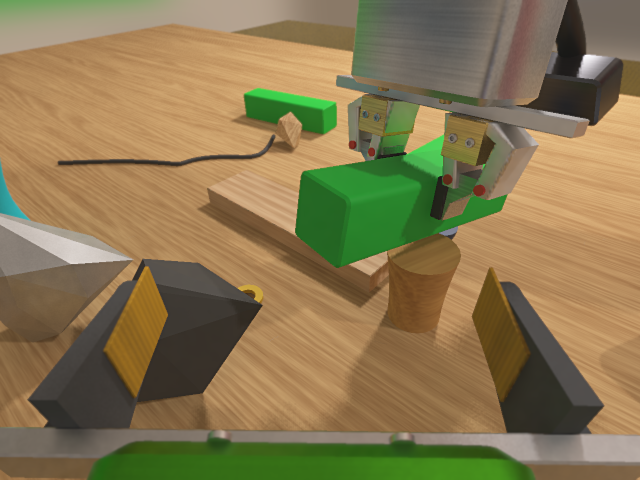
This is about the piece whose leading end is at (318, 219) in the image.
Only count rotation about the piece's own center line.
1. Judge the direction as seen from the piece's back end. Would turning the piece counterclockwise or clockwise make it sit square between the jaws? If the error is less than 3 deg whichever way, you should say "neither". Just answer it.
clockwise

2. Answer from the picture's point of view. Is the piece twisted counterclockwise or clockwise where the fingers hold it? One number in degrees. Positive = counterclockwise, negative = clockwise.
-4

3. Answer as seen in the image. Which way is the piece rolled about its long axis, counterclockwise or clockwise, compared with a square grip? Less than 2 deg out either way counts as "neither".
clockwise

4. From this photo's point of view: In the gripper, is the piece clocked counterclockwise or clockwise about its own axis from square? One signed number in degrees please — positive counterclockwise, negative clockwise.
-4
